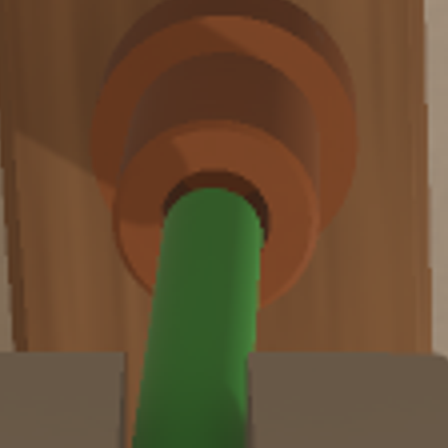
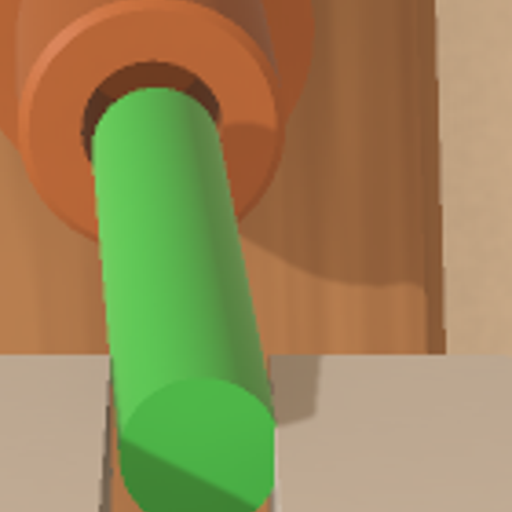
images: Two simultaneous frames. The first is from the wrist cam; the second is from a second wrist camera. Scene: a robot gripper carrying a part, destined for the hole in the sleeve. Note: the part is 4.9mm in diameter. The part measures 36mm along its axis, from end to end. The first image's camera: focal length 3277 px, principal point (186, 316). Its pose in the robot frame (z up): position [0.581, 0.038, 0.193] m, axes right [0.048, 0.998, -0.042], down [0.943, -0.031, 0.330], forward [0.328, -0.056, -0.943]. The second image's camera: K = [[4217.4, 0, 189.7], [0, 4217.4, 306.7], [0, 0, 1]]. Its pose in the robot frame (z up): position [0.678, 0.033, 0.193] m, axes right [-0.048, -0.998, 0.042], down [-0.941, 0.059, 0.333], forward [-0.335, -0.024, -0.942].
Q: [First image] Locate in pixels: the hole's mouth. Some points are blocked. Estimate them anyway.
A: (215, 222)
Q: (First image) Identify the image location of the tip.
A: (212, 234)
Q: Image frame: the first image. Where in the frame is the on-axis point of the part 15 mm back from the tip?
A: (200, 351)
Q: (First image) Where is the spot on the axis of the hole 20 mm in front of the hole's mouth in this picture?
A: (199, 359)
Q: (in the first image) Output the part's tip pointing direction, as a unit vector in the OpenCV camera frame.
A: [0.04, -0.37, 0.93]
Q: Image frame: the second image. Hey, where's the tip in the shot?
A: (156, 149)
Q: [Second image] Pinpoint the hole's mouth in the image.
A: (152, 129)
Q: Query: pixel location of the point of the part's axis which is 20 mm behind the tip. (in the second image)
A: (178, 300)
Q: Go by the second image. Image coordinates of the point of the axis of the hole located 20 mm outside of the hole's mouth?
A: (172, 300)
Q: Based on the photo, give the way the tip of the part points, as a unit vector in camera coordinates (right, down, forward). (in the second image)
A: [-0.04, -0.29, 0.96]
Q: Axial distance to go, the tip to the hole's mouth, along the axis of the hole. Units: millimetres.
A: 2 mm
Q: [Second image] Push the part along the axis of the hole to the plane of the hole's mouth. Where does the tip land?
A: (154, 132)
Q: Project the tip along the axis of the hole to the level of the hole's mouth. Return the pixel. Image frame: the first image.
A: (213, 220)
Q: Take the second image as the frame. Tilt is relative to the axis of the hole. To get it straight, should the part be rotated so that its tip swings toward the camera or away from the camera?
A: Toward the camera
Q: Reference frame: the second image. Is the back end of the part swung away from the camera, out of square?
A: No
